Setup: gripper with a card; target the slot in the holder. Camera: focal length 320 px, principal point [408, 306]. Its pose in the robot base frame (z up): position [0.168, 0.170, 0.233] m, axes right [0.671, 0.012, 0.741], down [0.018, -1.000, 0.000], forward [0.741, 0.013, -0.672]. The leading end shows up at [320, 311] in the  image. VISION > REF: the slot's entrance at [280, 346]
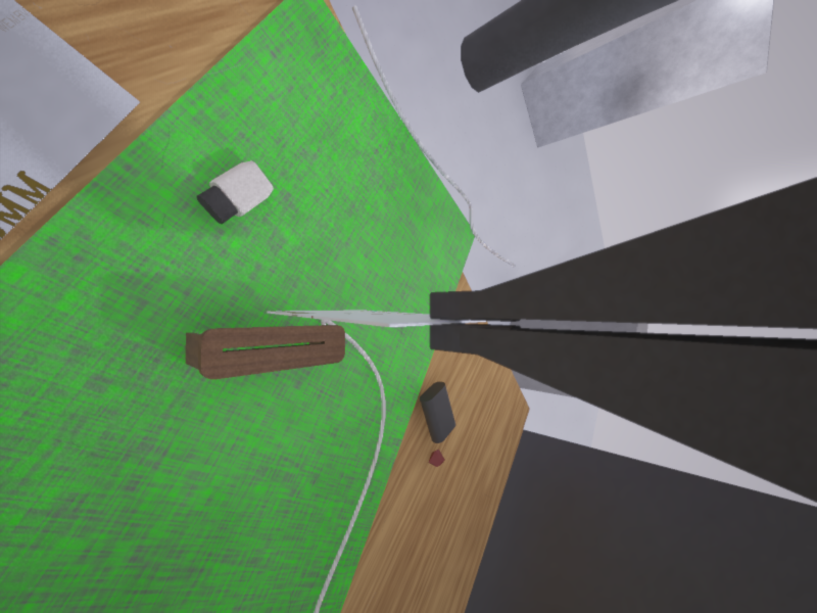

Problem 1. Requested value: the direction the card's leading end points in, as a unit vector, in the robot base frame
[0.07, 0.03, -1.00]
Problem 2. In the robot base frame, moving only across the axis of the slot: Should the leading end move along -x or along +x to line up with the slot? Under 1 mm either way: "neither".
-x
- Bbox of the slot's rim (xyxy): [224, 341, 323, 351]
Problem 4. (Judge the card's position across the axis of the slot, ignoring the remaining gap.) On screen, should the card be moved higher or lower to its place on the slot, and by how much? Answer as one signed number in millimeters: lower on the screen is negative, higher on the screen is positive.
-20 mm
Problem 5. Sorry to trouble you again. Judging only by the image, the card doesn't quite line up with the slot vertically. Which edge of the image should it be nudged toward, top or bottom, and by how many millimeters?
Bottom, 20 mm
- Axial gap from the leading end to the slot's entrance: 19 mm
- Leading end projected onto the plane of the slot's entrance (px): [301, 311]
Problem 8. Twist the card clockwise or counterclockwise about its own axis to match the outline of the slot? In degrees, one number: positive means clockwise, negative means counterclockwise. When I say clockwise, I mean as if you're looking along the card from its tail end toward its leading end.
+1
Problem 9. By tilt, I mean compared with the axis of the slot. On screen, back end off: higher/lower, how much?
Lower, 2°
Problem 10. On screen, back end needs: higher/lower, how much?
Higher, 2°
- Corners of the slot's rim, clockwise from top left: [224, 348], [323, 341], [323, 344], [224, 351]
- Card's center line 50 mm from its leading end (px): [382, 316]
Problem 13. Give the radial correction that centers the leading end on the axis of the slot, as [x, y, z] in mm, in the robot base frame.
[-12.1, -18.5, 0.0]
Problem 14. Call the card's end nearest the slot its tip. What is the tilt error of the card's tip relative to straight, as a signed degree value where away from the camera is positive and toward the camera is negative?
+4°
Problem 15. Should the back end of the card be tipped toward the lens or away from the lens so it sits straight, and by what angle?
Away from the lens, 4°
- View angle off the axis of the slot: 27°
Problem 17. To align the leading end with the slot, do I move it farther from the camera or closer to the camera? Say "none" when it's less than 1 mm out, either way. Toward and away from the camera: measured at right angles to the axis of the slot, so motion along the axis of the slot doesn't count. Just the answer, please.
Closer
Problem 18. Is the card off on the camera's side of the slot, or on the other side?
the other side
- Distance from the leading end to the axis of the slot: 22 mm
